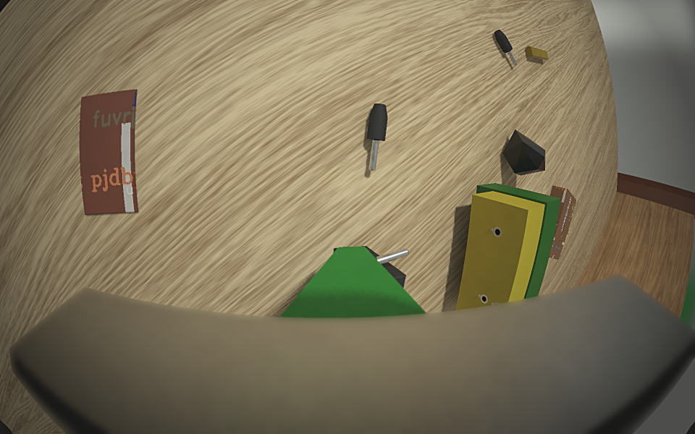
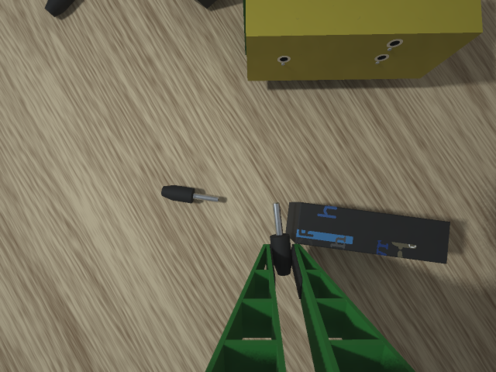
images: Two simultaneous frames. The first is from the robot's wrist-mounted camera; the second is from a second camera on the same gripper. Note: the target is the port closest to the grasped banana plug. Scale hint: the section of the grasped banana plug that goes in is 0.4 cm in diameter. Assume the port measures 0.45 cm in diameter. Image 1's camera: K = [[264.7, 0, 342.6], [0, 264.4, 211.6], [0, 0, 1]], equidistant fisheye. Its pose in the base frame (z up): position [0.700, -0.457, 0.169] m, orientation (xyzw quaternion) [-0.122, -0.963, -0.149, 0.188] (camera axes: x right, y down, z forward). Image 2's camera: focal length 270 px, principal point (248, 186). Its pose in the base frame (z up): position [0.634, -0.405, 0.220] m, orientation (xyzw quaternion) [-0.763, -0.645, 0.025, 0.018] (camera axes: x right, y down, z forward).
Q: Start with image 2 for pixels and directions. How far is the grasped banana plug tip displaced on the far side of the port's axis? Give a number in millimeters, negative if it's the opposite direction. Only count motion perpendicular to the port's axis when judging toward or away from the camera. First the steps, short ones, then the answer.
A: Image 2: tip at (275, 202), port at (283, 59)
Image 1: tip at (407, 251), port at (497, 232)
Let g be the gap along the axis, d the offset away from image 2's camera, and s the offset to the right in image 2
s ≈ -5.6 mm
In image 2 it looks 69.1 mm out along the axis: 0.88 g + 0.47 d + 0.01 s = 69.1
In image 1 it looks -4.7 mm across the axis (down is positive): -0.44 d + 0.9 s = -4.7
Solving: g = 79.0 mm, d = -0.8 mm
=> -0.8
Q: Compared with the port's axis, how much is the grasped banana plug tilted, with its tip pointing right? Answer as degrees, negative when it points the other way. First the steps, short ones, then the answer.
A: Tip at (275, 202)
30 mm back along its center line: (282, 257)
If it were straight, that would be at (276, 259)
The difference has a component of 5.5 px right
At about 1.89 px/mm, that's 5.5 / 1.89 = 2.9 mm
Its back end leans asin(2.9 / 30) = 6° that way, so its tip points left
=> -6
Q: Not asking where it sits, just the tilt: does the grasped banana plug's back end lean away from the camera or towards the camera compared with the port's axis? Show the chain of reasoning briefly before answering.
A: If it were straight, the grasped banana plug would be seen about 90° from end-on
It's seen about 95° from end-on
Its back end leans 95 - 90 = 5° away from the camera, so its tip points towards the camera
=> Away
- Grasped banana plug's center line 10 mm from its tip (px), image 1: (389, 257)
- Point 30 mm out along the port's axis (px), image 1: (470, 241)
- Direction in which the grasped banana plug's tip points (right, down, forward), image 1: [0.94, -0.22, 0.27]
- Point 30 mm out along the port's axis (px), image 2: (284, 112)
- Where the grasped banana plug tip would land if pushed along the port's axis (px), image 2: (273, 59)
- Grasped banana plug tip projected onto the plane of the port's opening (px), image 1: (499, 224)
